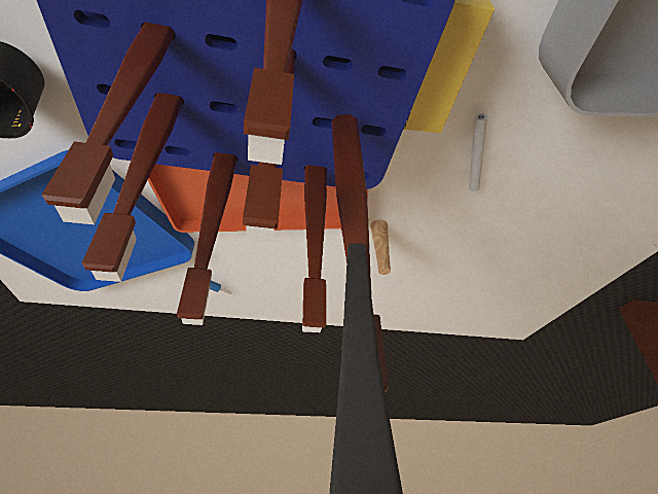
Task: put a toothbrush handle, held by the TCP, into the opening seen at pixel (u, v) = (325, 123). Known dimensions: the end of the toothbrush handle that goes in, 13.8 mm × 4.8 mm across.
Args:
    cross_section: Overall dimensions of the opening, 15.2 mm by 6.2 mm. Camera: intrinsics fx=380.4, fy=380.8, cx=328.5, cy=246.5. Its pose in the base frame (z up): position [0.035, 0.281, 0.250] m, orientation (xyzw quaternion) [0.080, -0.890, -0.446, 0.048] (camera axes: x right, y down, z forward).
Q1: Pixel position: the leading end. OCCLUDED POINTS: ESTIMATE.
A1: (344, 116)
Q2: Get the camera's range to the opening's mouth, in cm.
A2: 22.8 cm
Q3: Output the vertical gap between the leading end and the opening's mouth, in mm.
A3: 8 mm
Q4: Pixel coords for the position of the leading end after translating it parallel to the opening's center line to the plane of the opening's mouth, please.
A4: (343, 108)
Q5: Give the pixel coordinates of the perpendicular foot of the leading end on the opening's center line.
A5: (325, 131)
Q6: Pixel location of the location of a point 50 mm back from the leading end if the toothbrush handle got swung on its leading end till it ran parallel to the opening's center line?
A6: (348, 182)
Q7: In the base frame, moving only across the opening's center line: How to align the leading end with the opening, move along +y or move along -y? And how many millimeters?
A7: +y, 11 mm
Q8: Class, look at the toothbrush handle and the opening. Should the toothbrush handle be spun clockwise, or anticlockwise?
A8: clockwise
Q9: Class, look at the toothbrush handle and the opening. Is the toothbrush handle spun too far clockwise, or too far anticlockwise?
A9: anticlockwise
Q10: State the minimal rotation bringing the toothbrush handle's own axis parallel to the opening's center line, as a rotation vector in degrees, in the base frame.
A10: [0, 1, 0]
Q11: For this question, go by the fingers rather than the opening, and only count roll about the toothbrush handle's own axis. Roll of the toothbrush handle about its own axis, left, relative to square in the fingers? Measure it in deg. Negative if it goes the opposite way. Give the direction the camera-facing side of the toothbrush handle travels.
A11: 2.4
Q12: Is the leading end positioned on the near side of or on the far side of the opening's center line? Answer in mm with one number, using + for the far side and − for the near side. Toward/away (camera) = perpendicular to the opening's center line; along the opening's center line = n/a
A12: -9
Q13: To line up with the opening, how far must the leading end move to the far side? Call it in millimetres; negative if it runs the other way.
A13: 9
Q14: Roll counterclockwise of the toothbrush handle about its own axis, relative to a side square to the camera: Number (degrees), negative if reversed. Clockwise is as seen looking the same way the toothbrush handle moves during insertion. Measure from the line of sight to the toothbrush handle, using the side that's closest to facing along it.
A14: -3.9
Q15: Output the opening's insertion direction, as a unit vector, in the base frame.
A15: [0.00, 0.00, -1.00]
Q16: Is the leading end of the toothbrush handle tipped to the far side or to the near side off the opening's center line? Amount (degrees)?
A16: near side, 0.2°
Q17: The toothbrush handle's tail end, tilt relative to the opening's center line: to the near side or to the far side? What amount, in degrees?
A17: far side, 0.2°
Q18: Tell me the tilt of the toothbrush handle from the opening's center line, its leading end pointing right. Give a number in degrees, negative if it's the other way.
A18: -1.2
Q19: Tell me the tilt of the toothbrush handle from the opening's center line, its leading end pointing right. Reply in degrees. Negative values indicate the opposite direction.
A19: -1.2
